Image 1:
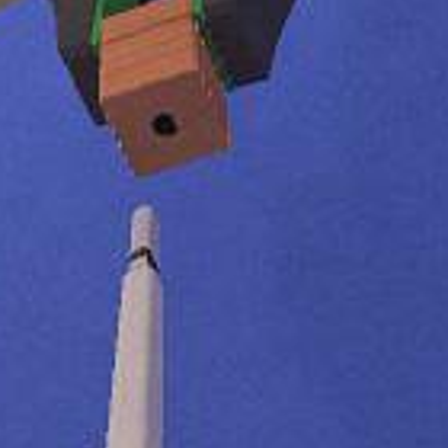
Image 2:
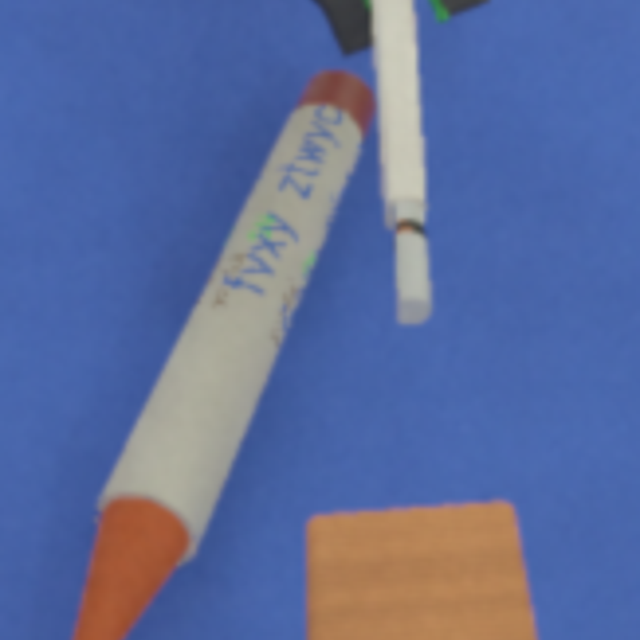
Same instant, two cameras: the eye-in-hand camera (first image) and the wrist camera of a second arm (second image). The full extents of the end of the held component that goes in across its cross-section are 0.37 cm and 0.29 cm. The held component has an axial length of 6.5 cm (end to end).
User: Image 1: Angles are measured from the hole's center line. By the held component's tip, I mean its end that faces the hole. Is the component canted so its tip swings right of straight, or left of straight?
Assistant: Right
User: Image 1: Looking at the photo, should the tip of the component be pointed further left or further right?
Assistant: It should be pointed further left.
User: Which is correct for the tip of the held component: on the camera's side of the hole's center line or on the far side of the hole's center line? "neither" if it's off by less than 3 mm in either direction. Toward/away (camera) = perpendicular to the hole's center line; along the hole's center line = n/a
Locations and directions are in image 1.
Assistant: camera's side
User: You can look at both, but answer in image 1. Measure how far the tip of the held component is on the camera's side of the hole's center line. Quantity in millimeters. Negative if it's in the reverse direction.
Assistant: 4.2
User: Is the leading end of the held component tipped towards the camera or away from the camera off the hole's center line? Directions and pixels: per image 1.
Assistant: away
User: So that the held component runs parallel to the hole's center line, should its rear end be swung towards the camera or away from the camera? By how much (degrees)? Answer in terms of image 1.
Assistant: away, 5.1°
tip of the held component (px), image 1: (147, 217)
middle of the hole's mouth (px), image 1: (166, 124)
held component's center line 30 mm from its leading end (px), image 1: (137, 394)
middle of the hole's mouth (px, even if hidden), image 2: (410, 579)
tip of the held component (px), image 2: (411, 311)
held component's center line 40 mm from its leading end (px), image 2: (395, 54)
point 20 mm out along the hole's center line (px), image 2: (394, 392)
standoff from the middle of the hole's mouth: 25.0 mm
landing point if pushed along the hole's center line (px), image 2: (435, 531)
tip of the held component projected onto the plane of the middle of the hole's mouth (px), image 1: (142, 103)
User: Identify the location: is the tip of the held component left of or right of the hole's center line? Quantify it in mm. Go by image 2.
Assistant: right, 2.3 mm
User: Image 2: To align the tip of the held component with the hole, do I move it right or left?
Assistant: left
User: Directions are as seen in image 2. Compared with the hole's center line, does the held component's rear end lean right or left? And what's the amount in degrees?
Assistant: right, 2.0°
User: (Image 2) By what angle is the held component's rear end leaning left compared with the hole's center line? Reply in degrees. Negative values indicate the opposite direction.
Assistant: -2.0
